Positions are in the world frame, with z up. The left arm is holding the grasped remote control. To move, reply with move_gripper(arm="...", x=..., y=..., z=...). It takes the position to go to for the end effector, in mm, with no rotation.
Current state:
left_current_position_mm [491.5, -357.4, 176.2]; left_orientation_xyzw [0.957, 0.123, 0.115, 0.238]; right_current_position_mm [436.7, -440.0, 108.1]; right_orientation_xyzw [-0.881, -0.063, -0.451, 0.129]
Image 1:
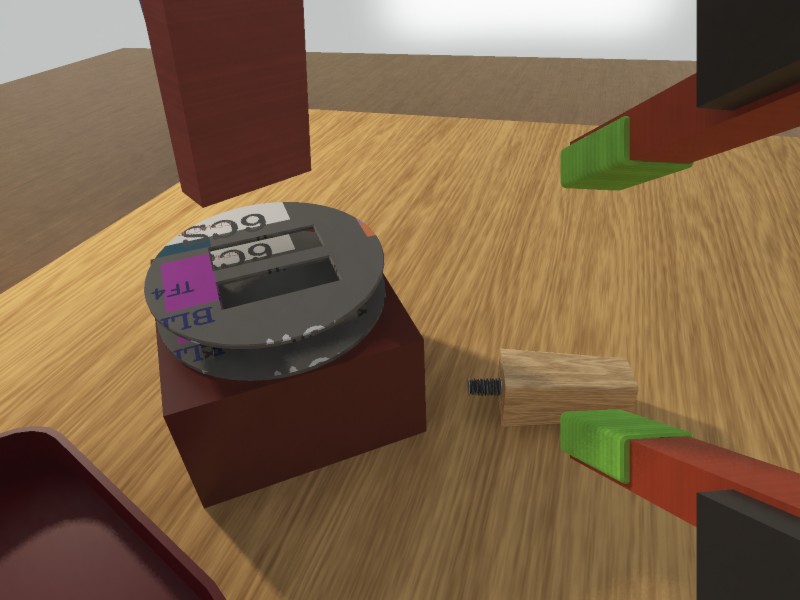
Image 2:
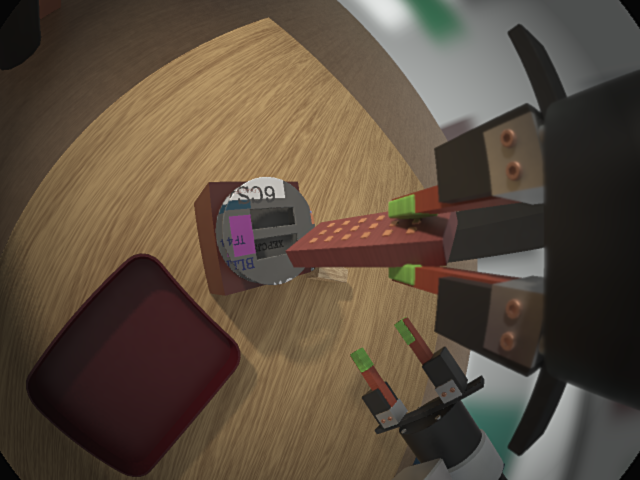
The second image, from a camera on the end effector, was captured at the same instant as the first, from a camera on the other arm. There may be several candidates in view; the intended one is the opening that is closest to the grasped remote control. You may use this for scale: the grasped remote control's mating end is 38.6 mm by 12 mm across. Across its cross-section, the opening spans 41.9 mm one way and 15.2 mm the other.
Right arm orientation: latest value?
[-0.881, -0.063, -0.451, 0.129]
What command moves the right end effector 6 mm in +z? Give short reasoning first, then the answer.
Now at [436.7, -440.0, 108.1]
Move by [0.0, 0.0, 6.0]
x: 436.7 + 0.0 = 436.7
y: -440.0 + 0.0 = -440.0
z: 108.1 + 6.0 = 114.1
Final answer: move_gripper(arm="right", x=436.7, y=-440.0, z=114.1)
